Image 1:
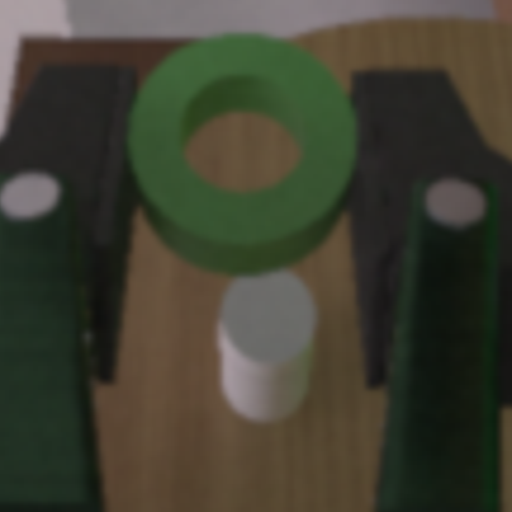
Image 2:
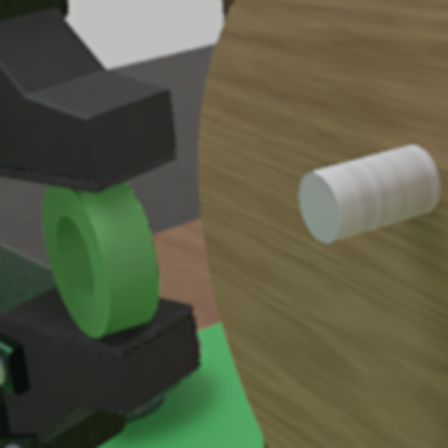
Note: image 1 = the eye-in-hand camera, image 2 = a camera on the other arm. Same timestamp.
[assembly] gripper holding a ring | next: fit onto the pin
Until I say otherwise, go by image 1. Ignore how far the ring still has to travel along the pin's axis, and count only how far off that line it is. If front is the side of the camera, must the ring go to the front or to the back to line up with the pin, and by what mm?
To the front, 1 mm.
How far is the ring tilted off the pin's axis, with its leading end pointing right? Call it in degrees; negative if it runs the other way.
0.0
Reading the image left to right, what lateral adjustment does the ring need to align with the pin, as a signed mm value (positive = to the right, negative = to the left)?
+3 mm
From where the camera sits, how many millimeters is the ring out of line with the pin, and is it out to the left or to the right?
3 mm, to the left
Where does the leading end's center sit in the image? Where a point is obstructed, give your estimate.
[242, 167]
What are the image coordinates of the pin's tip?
[268, 314]
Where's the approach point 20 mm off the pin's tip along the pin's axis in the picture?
[271, 235]
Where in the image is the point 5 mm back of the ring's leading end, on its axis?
[242, 141]
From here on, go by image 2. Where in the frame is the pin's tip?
[319, 207]
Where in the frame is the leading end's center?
[124, 245]
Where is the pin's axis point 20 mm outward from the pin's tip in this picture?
[199, 242]
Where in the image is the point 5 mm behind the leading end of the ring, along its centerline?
[89, 255]
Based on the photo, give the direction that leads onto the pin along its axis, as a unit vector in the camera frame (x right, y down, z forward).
[0.85, -0.24, 0.47]
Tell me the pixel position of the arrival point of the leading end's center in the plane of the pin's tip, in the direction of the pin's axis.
[322, 190]
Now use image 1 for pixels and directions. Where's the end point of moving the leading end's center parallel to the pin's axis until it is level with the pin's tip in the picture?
[241, 302]
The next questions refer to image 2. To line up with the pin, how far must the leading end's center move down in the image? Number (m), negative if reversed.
0.002
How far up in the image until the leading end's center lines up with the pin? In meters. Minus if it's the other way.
-0.002
